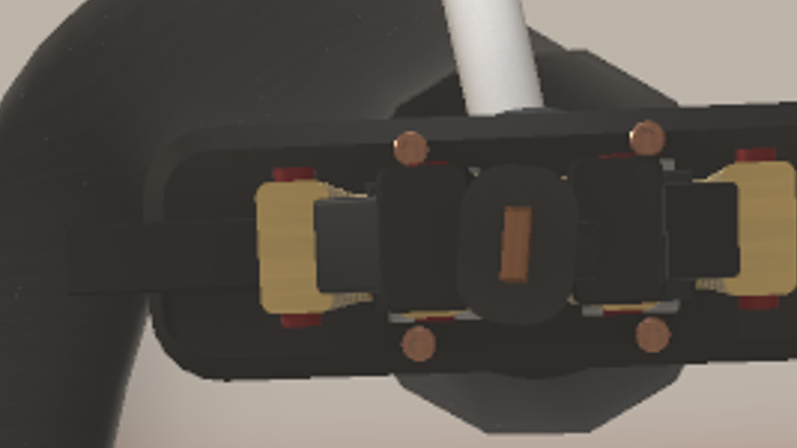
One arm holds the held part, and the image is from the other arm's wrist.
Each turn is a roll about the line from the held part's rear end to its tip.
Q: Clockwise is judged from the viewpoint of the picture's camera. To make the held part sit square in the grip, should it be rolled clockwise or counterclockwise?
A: Counterclockwise
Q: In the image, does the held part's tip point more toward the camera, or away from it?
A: Toward
